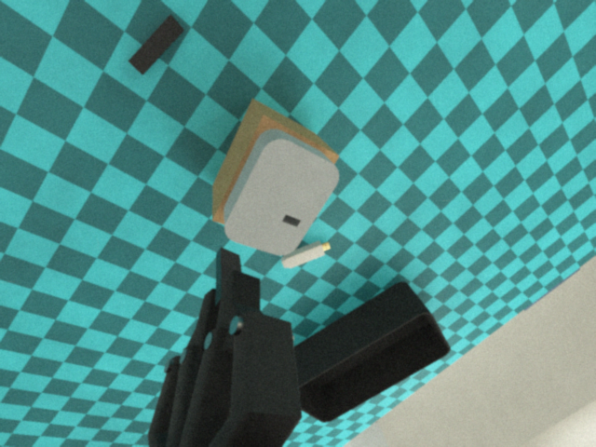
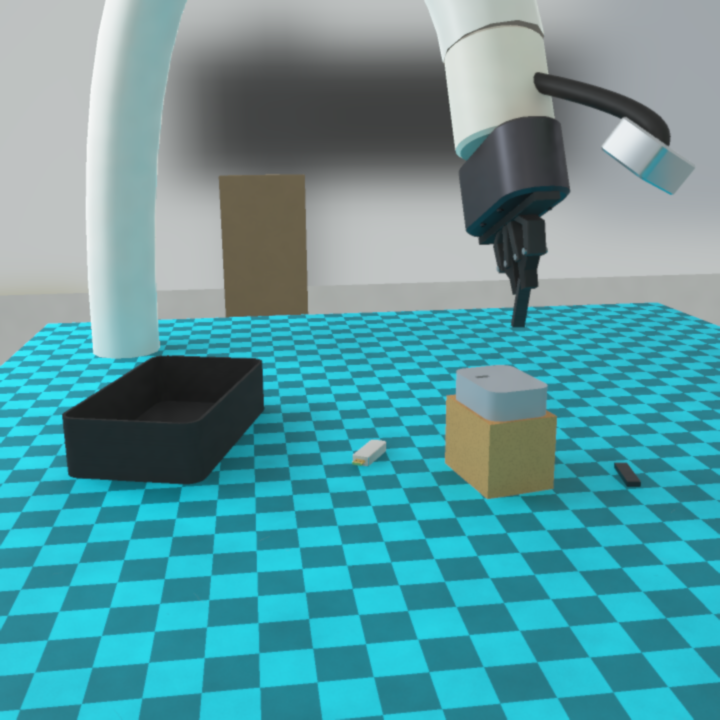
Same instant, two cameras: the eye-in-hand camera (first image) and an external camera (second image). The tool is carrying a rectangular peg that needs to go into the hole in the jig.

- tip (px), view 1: (228, 254)
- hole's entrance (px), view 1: (291, 220)
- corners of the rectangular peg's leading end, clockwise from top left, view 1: (220, 246), (239, 255), (235, 262), (216, 254)
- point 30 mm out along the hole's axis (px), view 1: (304, 251)
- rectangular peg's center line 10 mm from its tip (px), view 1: (228, 266)
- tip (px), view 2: (517, 326)
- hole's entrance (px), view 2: (482, 376)
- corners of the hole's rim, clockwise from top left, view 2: (474, 376), (487, 375), (490, 376), (477, 378)
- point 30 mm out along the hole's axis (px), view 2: (483, 335)
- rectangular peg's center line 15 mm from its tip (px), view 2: (520, 307)
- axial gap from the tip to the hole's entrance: 3.1 cm
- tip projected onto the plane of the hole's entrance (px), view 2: (515, 367)
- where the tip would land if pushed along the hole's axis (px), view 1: (225, 219)
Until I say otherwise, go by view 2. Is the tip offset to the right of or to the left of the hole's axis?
right
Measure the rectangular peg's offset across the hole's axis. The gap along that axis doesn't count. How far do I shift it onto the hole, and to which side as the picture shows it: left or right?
24 mm to the left
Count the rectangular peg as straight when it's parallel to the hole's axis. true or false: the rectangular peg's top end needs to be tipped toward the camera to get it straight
false
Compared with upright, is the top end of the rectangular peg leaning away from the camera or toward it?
toward
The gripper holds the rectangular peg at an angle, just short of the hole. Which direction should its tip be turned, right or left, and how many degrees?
Right, 6.4 degrees
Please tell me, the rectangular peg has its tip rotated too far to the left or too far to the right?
Too far to the left.
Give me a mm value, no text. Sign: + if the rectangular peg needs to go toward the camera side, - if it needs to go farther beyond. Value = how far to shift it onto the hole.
28
